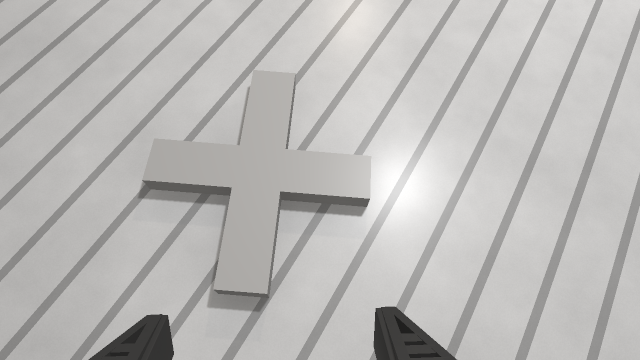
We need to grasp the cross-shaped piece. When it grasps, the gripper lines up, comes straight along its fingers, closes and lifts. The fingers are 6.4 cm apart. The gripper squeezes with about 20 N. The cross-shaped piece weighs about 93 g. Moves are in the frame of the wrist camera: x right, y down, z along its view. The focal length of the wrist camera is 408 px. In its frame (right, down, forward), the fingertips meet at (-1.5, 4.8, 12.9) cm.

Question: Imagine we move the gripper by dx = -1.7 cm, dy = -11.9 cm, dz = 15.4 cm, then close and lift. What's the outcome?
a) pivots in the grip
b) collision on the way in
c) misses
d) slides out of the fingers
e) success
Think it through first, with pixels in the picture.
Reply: Open fingertips: (227, 77) and (319, 76)
Their height above the table: 1.2 cm
Way in: clear.
The fingers overlap it by 1.0 cm from their tips.
Width at the pads: 3.0 cm
Once gripped, the pads press on it about 10° from head-on.
Weight: about 93 g
Center of mass: (260, 172)
The pads can hold that.
Answer: e

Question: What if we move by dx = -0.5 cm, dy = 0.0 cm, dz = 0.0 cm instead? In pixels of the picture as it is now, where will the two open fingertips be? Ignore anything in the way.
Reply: (154, 334) and (357, 326)

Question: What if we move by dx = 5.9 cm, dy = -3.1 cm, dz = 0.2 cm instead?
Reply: (359, 233) and (555, 228)
